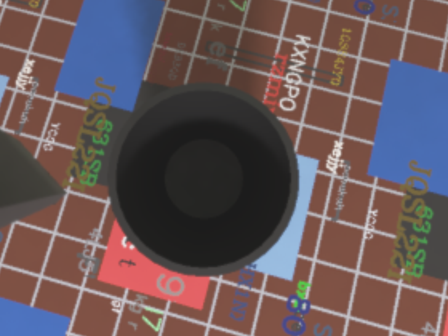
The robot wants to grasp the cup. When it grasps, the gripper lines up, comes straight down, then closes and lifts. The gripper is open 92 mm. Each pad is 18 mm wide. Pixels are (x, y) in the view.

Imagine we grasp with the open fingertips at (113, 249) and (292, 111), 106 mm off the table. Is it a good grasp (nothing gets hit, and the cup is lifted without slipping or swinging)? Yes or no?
No
